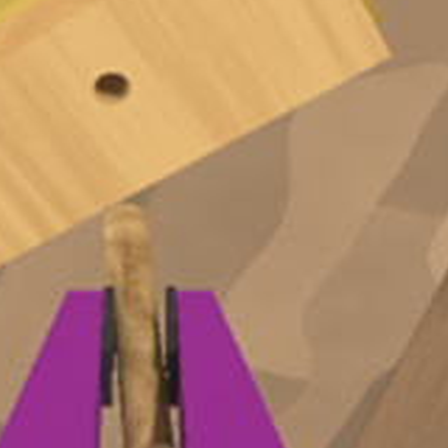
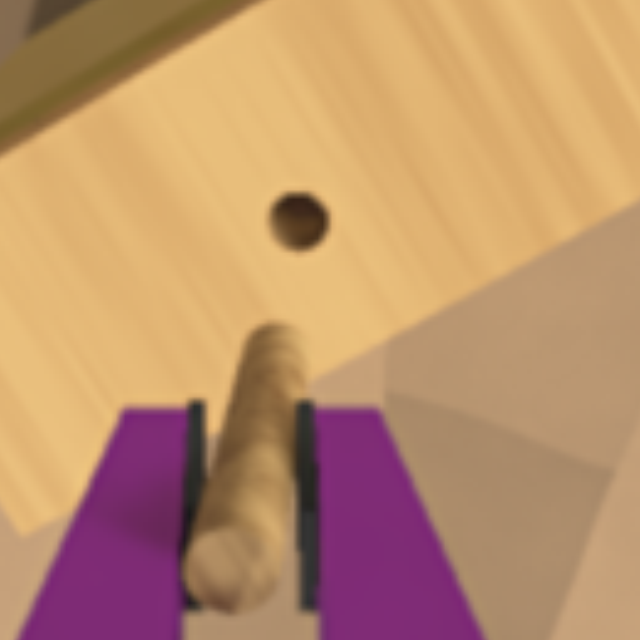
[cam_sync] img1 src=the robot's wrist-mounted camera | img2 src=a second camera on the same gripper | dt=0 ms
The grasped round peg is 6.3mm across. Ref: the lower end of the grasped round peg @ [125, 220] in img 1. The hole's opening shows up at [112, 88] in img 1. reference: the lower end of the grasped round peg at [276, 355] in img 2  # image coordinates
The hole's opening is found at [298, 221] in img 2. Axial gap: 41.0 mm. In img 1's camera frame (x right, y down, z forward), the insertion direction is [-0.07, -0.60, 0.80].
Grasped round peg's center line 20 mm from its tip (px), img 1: [134, 310]
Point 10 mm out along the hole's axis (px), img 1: [114, 117]
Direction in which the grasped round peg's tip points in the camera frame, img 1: [-0.08, -0.61, 0.79]
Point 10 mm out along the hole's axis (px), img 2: [293, 247]
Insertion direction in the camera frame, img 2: [0.07, -0.28, 0.96]
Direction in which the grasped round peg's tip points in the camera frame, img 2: [0.08, -0.25, 0.96]
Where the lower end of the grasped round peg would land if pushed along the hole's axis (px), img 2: [298, 230]
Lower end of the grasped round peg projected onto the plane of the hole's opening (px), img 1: [111, 83]

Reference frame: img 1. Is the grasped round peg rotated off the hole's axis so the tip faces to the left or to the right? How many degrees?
0°

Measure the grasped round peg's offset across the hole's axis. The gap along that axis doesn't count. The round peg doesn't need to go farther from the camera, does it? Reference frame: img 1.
Yes, it does.

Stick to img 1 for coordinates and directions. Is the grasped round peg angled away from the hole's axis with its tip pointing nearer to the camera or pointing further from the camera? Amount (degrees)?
1° nearer
